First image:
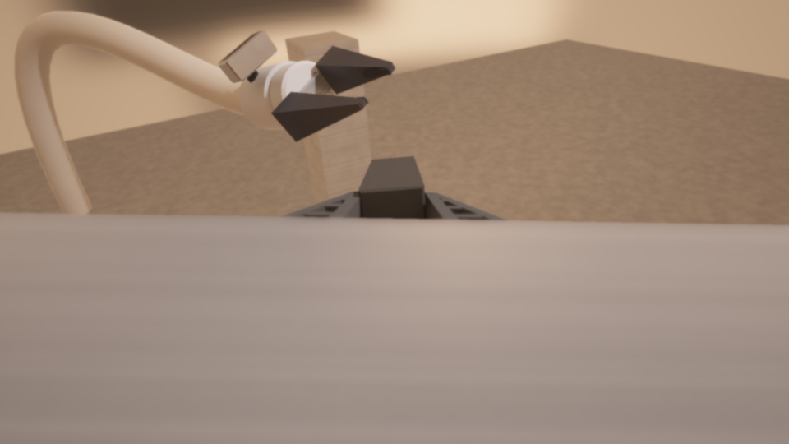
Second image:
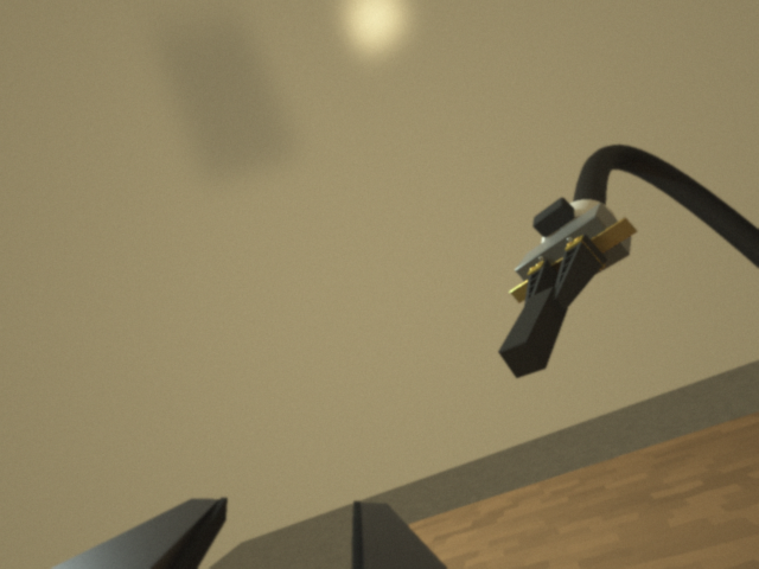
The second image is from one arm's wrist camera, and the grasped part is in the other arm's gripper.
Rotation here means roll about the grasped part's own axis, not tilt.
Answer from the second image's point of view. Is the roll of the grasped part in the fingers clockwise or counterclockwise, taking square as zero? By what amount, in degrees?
clockwise, 6°
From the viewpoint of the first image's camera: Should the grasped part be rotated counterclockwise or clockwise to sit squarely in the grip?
clockwise
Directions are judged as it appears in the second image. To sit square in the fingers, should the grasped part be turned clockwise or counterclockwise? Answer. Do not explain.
counterclockwise
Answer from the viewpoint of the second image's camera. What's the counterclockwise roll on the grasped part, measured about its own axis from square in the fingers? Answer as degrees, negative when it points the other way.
-6
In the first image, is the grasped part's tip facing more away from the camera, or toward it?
away
